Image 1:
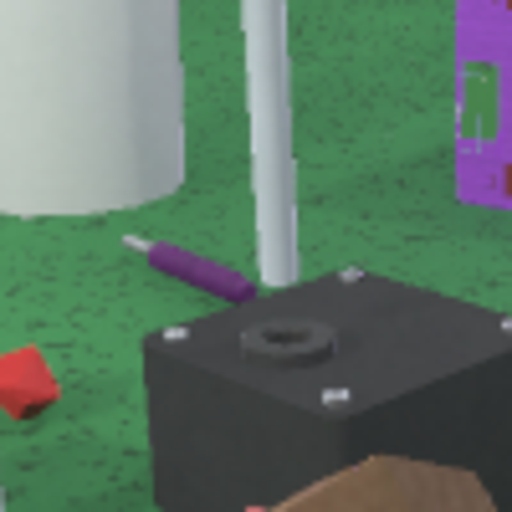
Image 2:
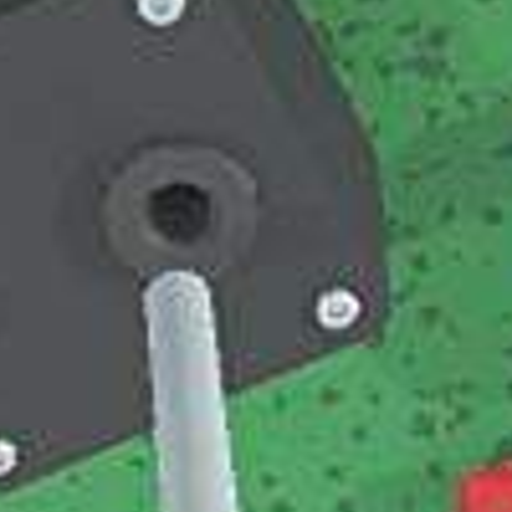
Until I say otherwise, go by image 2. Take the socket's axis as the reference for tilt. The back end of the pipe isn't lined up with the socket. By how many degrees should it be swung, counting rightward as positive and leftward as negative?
-3°

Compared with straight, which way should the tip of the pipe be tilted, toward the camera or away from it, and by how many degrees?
Toward the camera, 8°

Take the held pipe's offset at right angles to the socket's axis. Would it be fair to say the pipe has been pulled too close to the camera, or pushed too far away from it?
pushed
